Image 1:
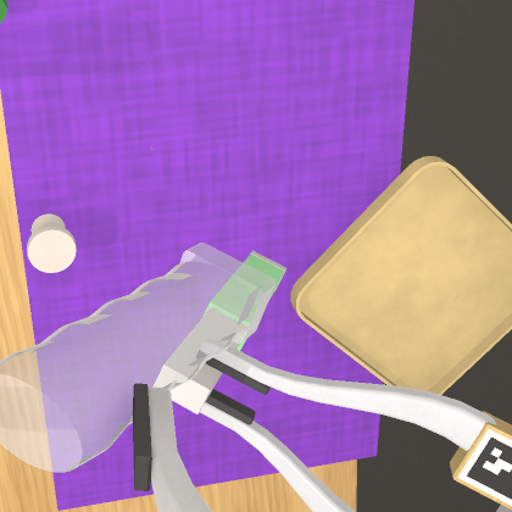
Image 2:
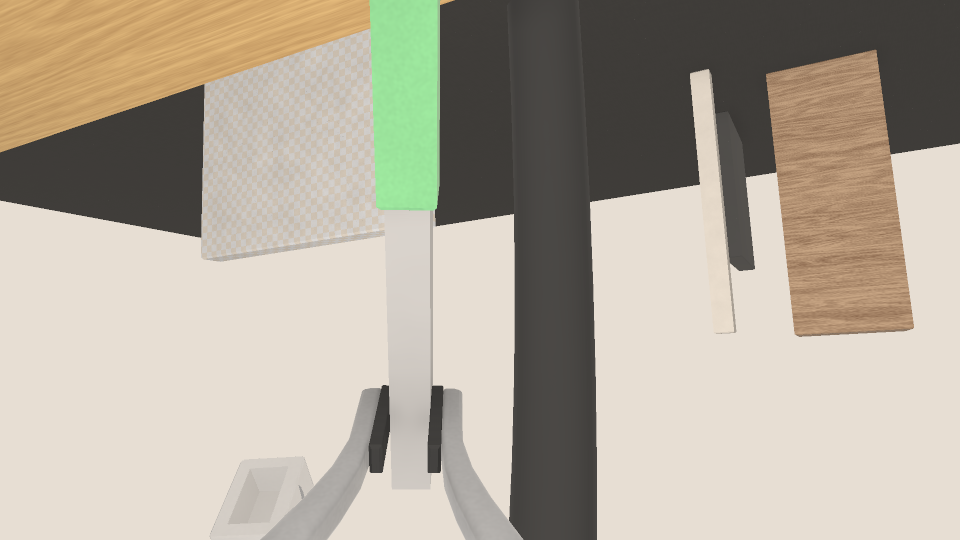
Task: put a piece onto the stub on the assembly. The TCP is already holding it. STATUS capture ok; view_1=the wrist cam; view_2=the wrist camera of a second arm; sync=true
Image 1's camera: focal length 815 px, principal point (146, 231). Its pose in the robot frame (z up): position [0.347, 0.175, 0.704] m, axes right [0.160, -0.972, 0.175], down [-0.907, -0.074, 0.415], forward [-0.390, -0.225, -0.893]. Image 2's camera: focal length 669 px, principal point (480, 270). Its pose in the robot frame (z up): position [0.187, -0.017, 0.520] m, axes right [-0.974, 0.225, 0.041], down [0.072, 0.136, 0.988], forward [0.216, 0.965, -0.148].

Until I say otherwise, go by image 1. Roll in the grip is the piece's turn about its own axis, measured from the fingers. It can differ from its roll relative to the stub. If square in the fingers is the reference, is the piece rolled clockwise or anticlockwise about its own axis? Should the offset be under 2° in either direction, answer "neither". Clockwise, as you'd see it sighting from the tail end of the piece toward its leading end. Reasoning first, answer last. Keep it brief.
Across its leading end, its midline runs from (191, 267) to (266, 307)
Square in the fingers, that would run from (188, 278) to (269, 295)
So it's rolled about 17° clockwise
=> clockwise
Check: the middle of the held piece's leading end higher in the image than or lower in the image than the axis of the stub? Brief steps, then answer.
Leading end at (228, 286), stub at (180, 389)
Gap along the axis ≈ 7.1 mm
Pushed straight on, it lands at (233, 280)
Its miss has a component of 114.0 px toward the top of the picture
Scale that way ≈ 3.92 px/mm
Offset = 114.0 / 3.92 = 29.1 mm
=> higher
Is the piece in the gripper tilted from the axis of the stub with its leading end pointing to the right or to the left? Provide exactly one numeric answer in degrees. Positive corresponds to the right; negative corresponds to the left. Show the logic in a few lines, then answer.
Leading end at (228, 286)
50 mm back along its center line: (119, 359)
If it were straight, that would be at (173, 352)
The difference has a component of 56.2 px to the left
At about 5.45 px/mm, that's 56.2 / 5.45 = 10.3 mm
Its tail end leans asin(10.3 / 50) = 12° that way, so its leading end points to the right
=> 12
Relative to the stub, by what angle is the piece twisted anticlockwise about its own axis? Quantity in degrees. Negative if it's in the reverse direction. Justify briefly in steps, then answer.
Across its leading end, its midline runs from (191, 267) to (266, 307)
Matched to the stub, that would run from (192, 265) to (265, 309)
So it's rolled about 3° anticlockwise
=> 3
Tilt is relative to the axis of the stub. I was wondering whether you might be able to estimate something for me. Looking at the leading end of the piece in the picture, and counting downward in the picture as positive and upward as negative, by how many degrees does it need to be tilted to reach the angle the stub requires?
+3°
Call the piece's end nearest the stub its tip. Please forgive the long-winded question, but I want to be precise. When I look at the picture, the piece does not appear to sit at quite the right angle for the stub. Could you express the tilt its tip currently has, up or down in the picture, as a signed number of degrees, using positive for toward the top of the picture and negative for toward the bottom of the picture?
+3°
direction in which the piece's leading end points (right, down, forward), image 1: [0.48, -0.20, 0.86]
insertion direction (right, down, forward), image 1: [0.28, -0.17, 0.94]
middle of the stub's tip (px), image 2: (413, 467)
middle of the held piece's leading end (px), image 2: (259, 494)
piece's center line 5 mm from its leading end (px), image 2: (265, 510)
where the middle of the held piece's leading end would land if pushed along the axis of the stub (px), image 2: (256, 465)
